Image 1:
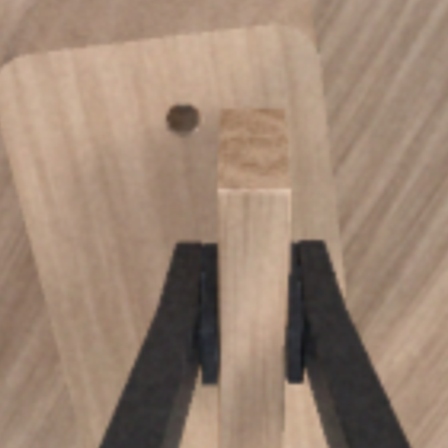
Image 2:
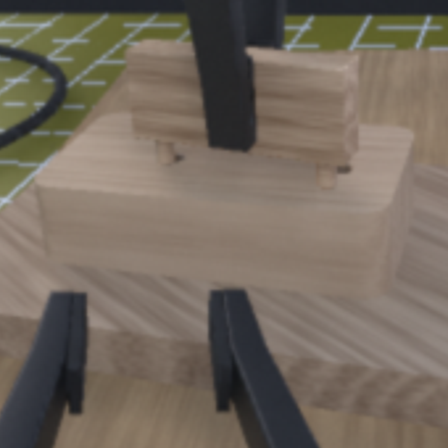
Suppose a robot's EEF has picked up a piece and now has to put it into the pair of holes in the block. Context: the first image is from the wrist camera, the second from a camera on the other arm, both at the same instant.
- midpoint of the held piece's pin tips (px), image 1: x=249, y=235
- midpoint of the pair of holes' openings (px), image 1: x=203, y=234
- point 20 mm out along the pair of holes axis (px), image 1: x=200, y=307
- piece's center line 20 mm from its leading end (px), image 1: x=250, y=307
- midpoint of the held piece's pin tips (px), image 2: x=243, y=173
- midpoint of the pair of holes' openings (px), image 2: x=255, y=162
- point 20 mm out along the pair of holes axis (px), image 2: x=250, y=91
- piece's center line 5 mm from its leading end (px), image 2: x=242, y=155
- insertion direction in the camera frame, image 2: [0.10, 0.92, 0.38]
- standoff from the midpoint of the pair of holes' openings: 0.0004 m
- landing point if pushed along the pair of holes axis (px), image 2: x=243, y=175
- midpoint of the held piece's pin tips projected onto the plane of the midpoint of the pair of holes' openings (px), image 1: x=249, y=233
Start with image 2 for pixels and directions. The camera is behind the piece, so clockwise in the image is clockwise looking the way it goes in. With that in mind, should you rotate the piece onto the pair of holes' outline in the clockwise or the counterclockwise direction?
Rotate it in the counterclockwise direction.
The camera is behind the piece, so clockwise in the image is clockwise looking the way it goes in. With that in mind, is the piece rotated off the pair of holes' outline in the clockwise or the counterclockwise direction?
It's rotated off in the clockwise direction.
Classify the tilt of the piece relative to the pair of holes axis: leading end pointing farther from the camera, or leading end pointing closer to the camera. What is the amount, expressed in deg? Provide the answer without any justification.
0 degrees
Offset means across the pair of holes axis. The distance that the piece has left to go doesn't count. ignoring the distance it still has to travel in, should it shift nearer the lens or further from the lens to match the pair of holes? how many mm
further from the lens, 7.2 mm
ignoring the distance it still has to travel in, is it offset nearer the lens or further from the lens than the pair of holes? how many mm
nearer the lens, 7.2 mm
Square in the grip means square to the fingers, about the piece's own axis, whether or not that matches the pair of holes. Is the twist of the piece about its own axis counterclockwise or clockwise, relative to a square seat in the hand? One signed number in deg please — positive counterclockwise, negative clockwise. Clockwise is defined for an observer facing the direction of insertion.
-1
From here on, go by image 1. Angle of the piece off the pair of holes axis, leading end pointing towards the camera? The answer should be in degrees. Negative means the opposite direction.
-1
